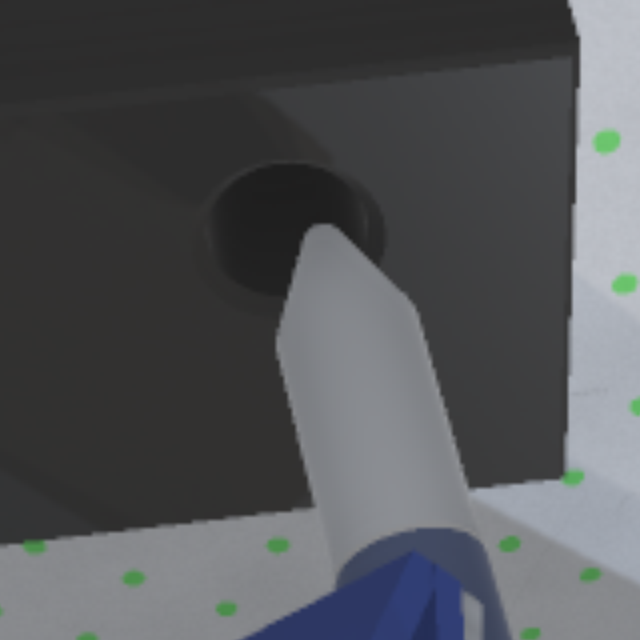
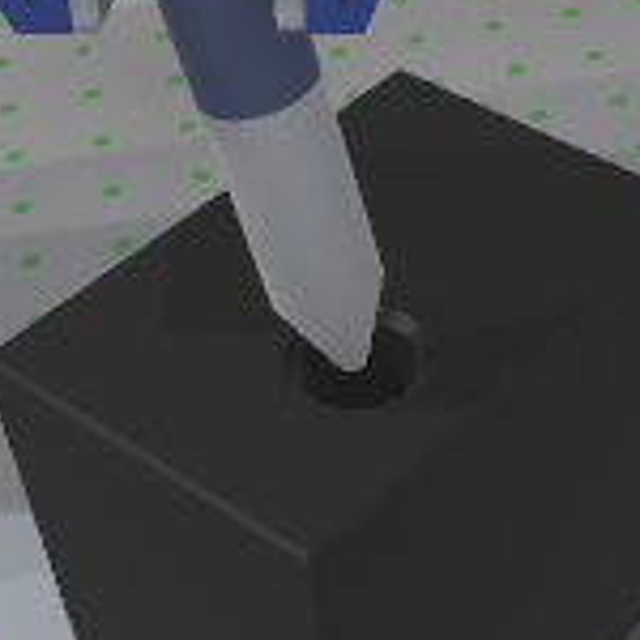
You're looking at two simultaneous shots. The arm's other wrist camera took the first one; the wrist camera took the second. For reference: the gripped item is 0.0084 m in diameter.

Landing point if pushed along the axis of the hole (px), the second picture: (355, 378)
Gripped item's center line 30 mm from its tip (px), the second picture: (231, 6)
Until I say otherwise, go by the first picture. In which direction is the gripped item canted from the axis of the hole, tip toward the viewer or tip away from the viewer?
Toward
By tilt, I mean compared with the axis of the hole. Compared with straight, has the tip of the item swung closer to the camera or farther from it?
closer
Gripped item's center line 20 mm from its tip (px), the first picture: (393, 507)
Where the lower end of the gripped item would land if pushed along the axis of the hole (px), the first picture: (318, 219)
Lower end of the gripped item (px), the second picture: (353, 361)
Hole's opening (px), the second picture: (357, 356)
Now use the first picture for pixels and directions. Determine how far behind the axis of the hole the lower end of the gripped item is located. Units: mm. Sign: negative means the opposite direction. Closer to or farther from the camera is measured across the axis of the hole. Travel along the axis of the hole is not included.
-1
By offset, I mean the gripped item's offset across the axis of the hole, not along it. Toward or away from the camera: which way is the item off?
Toward the camera
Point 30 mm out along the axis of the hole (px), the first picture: (338, 621)
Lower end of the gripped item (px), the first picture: (321, 237)
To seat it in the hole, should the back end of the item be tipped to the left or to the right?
left
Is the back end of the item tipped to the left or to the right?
right
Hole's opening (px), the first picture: (289, 242)
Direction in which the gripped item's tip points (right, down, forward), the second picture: [0.19, 0.66, 0.73]
